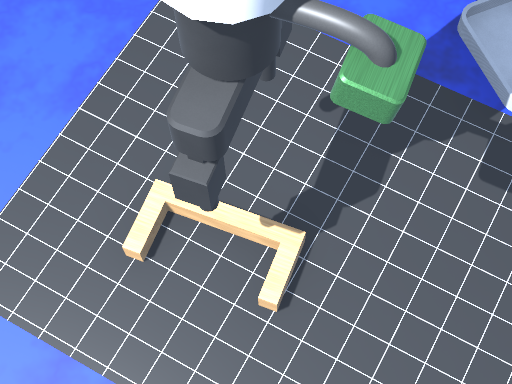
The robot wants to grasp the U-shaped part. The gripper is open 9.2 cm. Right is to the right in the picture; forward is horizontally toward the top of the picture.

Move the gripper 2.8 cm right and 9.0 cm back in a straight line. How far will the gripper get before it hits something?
All the way
